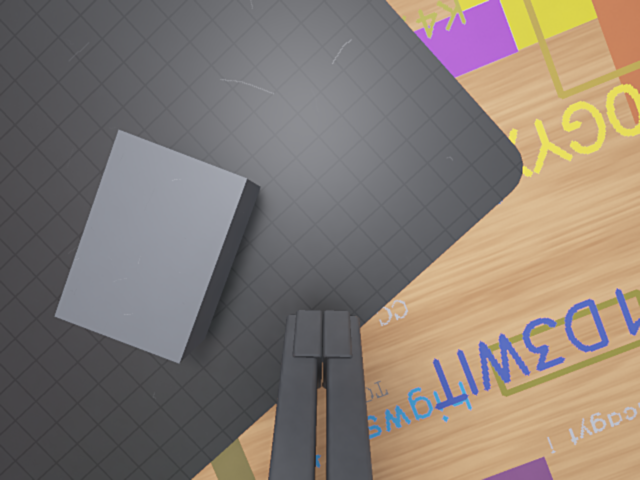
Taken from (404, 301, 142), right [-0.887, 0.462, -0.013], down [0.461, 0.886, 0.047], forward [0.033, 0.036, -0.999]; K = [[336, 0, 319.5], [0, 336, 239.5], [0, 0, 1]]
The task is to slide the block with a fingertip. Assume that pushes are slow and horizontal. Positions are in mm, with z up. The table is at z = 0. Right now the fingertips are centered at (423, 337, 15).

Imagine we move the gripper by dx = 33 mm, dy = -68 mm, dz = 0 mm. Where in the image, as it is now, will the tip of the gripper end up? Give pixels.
(163, 210)

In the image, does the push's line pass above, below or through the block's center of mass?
Above it

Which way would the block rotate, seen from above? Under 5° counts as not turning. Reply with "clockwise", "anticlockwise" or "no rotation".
anticlockwise

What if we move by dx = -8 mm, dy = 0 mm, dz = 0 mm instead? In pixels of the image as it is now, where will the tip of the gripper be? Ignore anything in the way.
(340, 319)
